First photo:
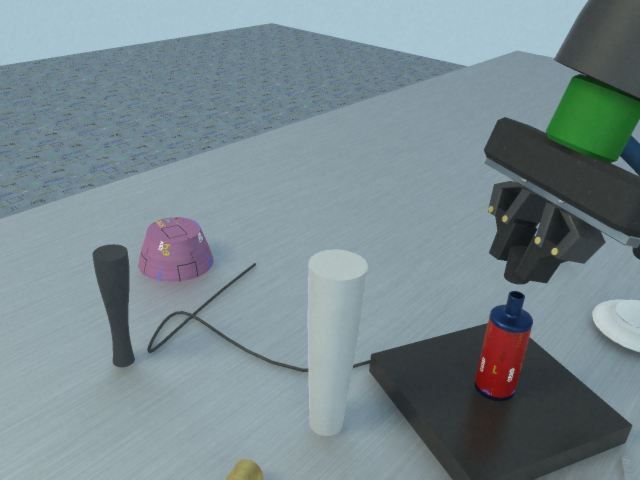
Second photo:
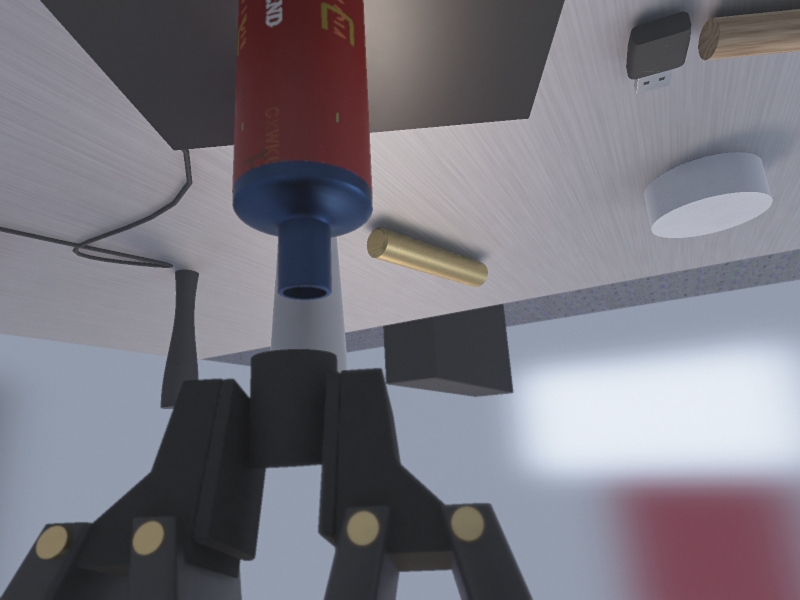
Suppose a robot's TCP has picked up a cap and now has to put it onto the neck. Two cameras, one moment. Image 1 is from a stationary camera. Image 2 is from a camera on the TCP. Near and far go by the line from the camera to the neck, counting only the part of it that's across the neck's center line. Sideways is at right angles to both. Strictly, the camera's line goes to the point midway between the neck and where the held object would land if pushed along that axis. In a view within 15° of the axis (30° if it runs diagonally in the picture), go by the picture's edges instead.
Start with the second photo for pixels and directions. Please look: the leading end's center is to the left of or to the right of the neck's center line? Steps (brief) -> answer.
Leading end at (294, 356), neck at (305, 293)
Gap along the axis ≈ 12.9 mm
Pushed straight on, it lands at (294, 296)
Its miss has a component of 10.4 px to the left
Scale that way ≈ 4.88 px/mm
Offset = 10.4 / 4.88 = 2.1 mm
=> left
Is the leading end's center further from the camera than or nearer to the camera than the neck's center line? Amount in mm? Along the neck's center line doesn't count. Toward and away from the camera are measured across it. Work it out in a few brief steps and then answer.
The second photo: leading end at (294, 356), neck at (305, 293)
The first photo: leading end at (516, 278), neck at (516, 295)
Let g be the gap along the axis, d the offset away from the second photo's camera, and s the offset to the right in the second photo
s ≈ -2.1 mm
In the second photo it looks 12.9 mm out along the axis: 0.96 g + 0.3 d = 12.9
In the first photo it looks -3.0 mm across the axis (right is positive): -0.84 d + 0.54 s = -3.0
Solving: g = 12.7 mm, d = 2.2 mm
=> further, 2.2 mm
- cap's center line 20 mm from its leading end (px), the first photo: (522, 253)
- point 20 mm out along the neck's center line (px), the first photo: (522, 270)
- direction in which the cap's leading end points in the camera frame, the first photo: [-0.05, 0.87, 0.49]
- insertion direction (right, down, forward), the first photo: [-0.05, 0.87, 0.49]
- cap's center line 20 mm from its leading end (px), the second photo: (294, 458)
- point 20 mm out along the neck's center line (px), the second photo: (305, 390)
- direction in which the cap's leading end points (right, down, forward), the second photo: [-0.05, -0.97, 0.26]
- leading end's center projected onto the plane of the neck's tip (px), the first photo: (512, 293)
